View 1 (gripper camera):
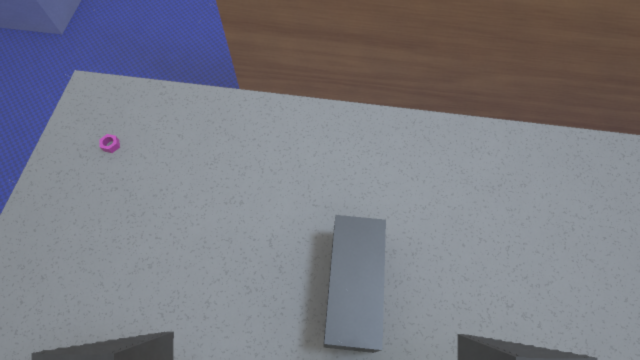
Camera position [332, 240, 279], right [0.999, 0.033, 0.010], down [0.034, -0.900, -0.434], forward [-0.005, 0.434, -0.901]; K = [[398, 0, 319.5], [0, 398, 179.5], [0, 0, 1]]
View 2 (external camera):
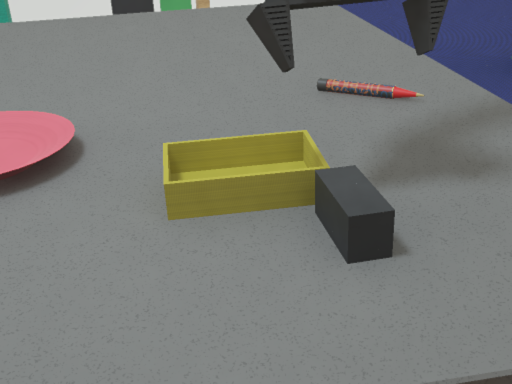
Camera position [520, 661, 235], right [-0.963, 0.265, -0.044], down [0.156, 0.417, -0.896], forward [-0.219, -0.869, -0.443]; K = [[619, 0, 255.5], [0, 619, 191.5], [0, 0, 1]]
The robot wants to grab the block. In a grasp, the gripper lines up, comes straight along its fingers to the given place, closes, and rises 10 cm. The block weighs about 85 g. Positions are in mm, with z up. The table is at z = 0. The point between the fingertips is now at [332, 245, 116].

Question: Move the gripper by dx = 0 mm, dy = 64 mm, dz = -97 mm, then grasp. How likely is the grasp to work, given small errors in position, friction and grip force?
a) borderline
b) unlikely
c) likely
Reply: c

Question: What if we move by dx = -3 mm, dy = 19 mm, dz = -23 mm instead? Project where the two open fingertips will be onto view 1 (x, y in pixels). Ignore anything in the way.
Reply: [191, 310] and [428, 312]
